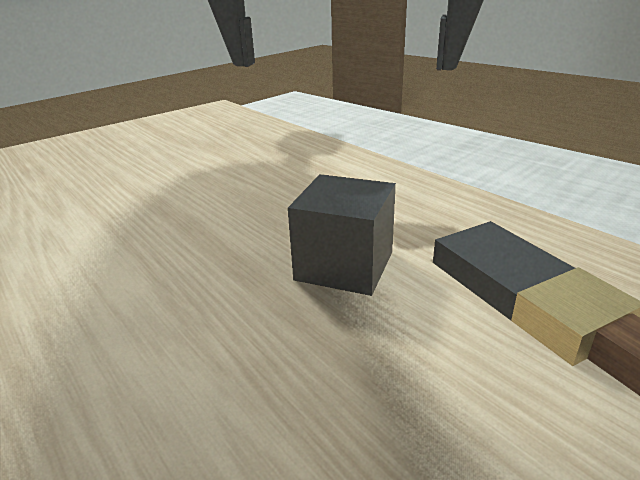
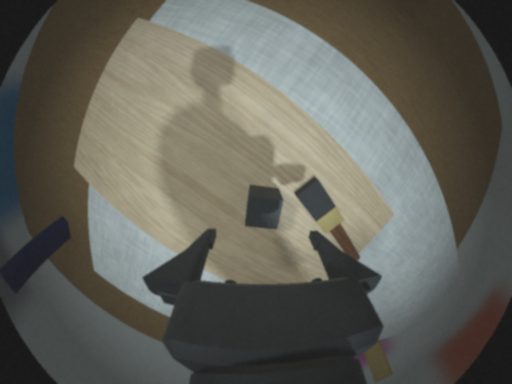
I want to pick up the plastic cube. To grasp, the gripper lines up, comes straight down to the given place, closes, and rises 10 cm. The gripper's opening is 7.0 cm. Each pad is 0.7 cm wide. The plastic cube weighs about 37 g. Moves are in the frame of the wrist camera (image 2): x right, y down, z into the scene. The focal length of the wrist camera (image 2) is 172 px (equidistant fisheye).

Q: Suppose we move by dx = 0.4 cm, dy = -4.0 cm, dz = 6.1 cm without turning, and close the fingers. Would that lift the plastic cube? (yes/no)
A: no

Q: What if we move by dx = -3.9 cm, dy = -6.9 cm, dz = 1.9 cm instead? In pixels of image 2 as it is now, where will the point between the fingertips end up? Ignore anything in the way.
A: (217, 148)

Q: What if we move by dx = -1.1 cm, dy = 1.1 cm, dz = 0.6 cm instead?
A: (248, 245)

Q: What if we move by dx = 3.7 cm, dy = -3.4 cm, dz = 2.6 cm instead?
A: (303, 188)

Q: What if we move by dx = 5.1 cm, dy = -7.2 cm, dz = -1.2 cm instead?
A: (333, 135)
